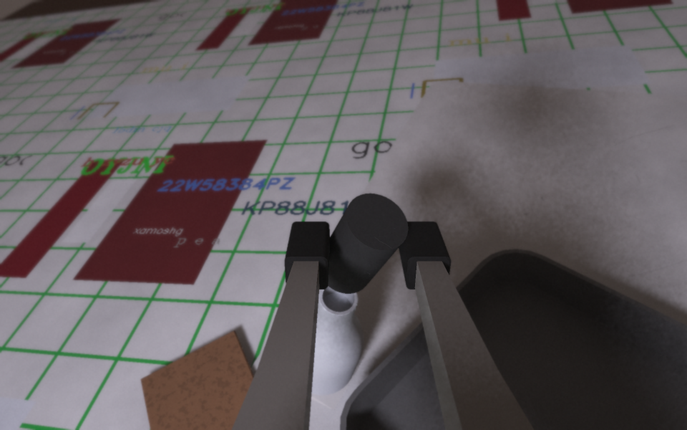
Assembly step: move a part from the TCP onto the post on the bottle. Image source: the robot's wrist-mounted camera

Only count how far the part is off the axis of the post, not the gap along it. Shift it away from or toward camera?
Away
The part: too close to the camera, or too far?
Too close
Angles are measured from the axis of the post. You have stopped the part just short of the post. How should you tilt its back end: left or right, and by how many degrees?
Left, 11°
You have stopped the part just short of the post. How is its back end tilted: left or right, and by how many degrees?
Right, 11°
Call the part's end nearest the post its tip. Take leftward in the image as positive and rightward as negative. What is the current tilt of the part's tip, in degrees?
11°
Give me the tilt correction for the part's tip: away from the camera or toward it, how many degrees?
Toward the camera, 2°
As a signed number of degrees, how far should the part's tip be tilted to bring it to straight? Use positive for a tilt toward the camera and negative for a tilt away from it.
+2°
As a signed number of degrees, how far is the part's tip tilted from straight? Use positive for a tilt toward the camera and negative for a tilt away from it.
-2°
